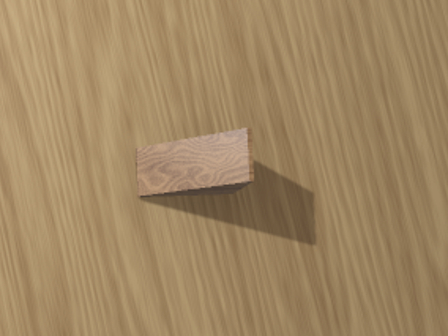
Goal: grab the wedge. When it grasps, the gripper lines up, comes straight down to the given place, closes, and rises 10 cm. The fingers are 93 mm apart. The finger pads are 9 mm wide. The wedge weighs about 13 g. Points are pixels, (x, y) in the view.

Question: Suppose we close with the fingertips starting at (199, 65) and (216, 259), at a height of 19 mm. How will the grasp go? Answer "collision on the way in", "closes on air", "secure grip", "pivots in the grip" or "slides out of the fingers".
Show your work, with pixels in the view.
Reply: Way in: clear.
The fingers overlap it by 9 mm from their tips.
Width at the pads: 24 mm
Once gripped, the pads press on it head-on.
Weight: about 13 g
Center of mass: (202, 166), 1 mm horizontally from the middle of where it's gripped
The pads can hold that.
Answer: secure grip
